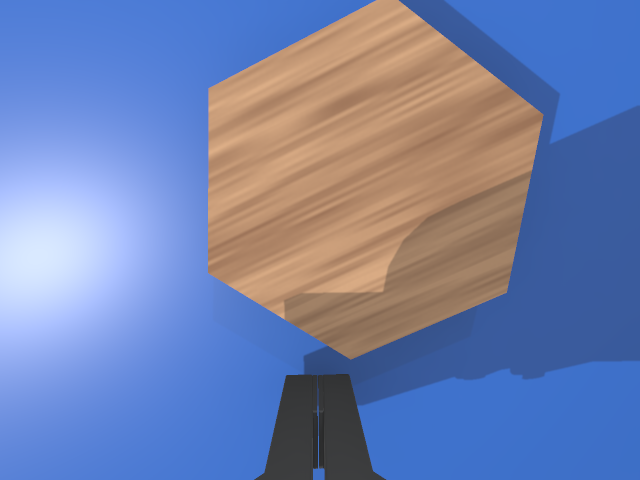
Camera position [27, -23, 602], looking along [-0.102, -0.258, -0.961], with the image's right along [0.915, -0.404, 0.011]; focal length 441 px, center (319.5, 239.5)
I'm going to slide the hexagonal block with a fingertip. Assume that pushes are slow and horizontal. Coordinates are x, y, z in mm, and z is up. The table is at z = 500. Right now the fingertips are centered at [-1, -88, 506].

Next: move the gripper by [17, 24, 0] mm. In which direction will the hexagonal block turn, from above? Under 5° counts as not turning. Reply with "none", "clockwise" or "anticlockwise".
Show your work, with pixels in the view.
The push goes from [317, 401] to [341, 296].
In the view, it goes mostly up.
The center of mass is at [364, 192].
The push's line passes through the center of mass.
Pushing up, through the center of mass, slides it with almost no turn.
Answer: none
